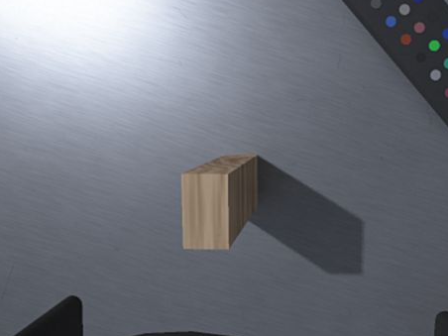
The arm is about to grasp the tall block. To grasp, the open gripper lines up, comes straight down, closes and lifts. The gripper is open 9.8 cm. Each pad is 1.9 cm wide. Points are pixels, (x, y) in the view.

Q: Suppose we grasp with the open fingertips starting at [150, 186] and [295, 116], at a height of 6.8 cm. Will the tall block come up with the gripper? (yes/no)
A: no
